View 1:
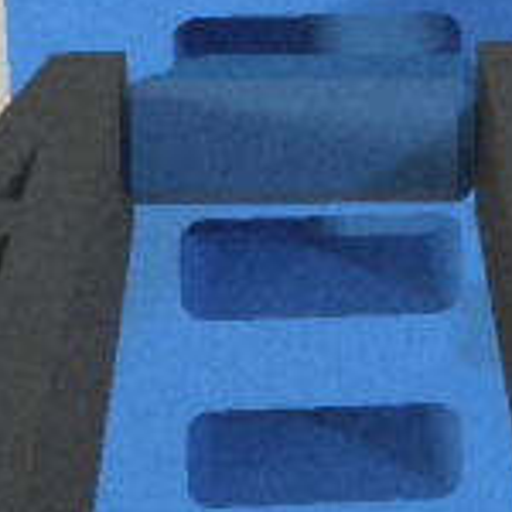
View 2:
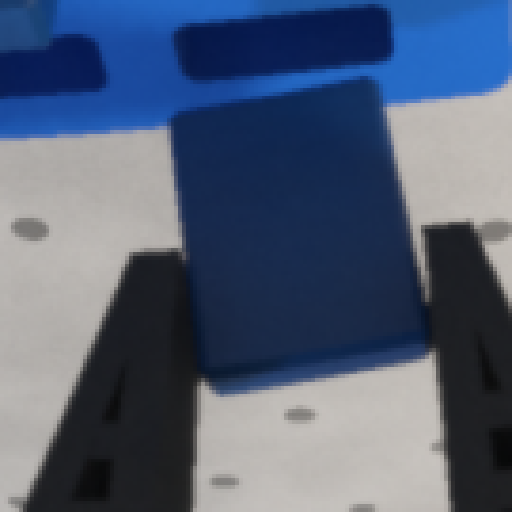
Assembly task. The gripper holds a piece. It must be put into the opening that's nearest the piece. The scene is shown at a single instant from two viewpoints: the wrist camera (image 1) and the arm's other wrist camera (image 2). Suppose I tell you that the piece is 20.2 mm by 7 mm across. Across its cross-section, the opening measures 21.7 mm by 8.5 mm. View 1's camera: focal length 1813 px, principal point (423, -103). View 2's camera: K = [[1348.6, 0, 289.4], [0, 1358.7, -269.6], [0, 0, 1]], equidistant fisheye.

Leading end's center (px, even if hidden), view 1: (333, 103)
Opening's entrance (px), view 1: (318, 68)
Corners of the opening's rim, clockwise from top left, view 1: (170, 17), (462, 10), (462, 117), (174, 125)
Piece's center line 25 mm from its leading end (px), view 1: (296, 140)
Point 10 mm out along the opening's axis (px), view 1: (320, 113)
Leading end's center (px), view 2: (275, 106)
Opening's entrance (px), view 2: (284, 44)
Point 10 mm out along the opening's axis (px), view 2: (285, 119)
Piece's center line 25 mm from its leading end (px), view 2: (317, 354)
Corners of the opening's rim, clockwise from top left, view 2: (168, 25), (389, 1), (396, 61), (184, 83)
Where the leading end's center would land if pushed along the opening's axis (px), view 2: (274, 46)
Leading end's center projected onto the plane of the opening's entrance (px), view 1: (331, 67)
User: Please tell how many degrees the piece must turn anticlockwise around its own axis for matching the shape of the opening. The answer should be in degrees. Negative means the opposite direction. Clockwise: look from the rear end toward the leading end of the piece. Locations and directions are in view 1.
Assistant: 0
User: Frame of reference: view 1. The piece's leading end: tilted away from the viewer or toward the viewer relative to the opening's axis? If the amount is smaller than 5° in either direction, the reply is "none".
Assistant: Away
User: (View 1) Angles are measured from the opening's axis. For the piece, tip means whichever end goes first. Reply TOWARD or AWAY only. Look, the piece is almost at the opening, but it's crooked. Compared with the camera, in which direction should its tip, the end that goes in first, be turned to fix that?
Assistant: TOWARD
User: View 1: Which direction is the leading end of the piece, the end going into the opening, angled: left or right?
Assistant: right
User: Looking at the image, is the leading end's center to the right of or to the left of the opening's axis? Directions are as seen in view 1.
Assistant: Right
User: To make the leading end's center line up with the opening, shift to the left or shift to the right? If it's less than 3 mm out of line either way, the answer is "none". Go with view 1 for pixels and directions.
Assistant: none
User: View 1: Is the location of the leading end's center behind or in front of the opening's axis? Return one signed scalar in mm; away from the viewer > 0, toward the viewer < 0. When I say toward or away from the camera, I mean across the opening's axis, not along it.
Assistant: 0
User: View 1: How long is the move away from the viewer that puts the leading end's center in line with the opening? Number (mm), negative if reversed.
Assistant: 0
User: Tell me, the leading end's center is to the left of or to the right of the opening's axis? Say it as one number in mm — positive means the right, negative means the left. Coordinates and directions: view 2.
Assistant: -1
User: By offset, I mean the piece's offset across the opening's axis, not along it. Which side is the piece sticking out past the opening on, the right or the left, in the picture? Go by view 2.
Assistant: left
